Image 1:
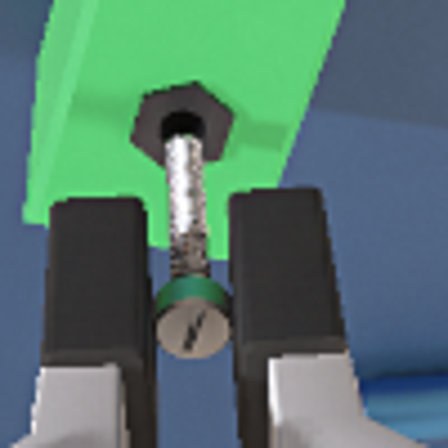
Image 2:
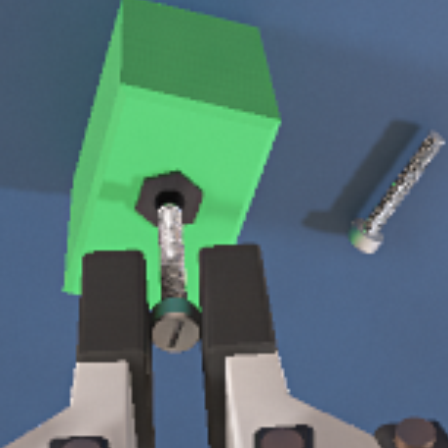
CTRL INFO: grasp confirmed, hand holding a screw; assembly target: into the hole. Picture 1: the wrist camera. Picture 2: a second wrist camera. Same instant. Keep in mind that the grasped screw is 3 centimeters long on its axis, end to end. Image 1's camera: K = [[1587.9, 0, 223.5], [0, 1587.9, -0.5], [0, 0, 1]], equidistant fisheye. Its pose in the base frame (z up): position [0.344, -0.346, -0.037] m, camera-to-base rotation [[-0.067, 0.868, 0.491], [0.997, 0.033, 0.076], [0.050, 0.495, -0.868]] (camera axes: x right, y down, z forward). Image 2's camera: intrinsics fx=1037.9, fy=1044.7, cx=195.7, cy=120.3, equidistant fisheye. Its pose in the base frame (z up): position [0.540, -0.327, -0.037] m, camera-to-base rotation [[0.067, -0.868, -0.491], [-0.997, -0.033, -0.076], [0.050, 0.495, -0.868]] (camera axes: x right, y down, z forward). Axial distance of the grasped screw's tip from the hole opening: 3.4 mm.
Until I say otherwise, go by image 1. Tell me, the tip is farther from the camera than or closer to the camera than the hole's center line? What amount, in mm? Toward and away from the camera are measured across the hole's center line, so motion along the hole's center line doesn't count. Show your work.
Image 1: tip at (183, 148), hole at (182, 130)
Image 2: tip at (169, 214), hole at (169, 202)
Let g be the gap along the axis, d the offset away from image 1's camera, and s the offset to the right in image 1
s ≈ 0.1 mm
In image 1 it looks 2.0 mm out along the axis: 0.57 g + 0.83 d = 2.0
In image 2 it looks 1.9 mm out along the axis: 0.56 g - 0.83 d = 1.9
Solving: g = 3.5 mm, d = 0.0 mm
=> 0.0 mm
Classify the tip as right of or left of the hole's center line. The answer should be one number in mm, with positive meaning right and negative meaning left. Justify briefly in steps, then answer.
Tip at (183, 148), hole at (182, 130)
Gap along the axis ≈ 3.4 mm
Pushed straight in, it lands at (182, 130)
Its miss has a component of 0.7 px right
Scale that way ≈ 9.08 px/mm
Offset = 0.7 / 9.08 = 0.1 mm
=> 0.1
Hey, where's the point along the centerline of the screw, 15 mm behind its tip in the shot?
(188, 233)
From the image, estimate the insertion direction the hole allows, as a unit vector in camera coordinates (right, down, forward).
[-0.05, -0.49, 0.87]
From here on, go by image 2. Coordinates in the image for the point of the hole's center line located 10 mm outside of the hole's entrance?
(171, 238)
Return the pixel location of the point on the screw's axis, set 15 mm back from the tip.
(172, 270)
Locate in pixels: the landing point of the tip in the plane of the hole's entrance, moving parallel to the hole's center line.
(169, 202)
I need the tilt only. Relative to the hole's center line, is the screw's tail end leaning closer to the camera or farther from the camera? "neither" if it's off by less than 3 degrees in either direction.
neither
